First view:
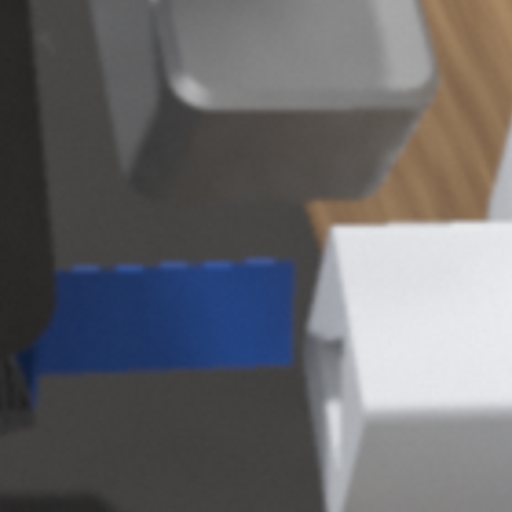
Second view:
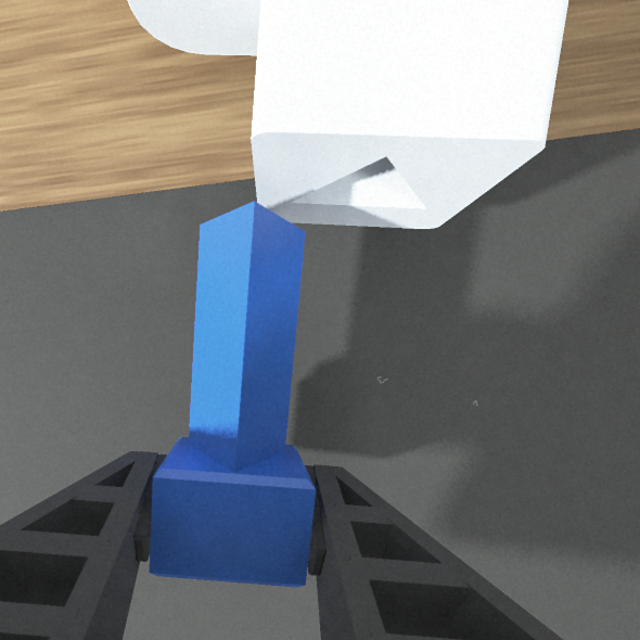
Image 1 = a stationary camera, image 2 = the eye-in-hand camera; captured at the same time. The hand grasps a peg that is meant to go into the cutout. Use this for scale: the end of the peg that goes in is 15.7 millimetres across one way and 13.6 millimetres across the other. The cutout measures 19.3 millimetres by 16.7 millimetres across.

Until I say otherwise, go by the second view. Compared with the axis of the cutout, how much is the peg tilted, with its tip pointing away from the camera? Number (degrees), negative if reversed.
-1

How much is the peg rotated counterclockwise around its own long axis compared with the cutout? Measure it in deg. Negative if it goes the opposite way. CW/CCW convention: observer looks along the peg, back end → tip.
-4

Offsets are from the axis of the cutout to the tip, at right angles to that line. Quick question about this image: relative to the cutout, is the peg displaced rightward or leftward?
It's displaced leftward.

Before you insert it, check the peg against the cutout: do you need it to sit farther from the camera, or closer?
Closer

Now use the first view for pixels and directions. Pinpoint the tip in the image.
[287, 295]

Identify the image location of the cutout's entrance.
[332, 383]

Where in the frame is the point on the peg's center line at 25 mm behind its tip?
[99, 303]

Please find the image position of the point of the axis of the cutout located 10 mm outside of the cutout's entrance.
[255, 385]

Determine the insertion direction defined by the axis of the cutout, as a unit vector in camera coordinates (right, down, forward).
[1.00, -0.02, 0.04]

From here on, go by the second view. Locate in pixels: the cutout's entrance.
[365, 192]

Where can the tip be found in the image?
[253, 220]

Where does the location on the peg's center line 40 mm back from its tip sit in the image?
[233, 494]

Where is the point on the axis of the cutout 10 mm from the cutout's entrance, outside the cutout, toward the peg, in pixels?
[356, 271]

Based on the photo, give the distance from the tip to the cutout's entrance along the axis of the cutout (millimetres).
3.7 mm

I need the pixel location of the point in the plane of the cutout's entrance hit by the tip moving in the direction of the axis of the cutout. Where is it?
[255, 192]

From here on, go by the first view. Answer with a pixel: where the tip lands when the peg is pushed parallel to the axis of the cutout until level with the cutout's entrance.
[315, 295]

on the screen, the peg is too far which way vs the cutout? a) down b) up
b

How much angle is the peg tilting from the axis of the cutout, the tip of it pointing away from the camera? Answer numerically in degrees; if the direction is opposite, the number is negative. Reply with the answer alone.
-1
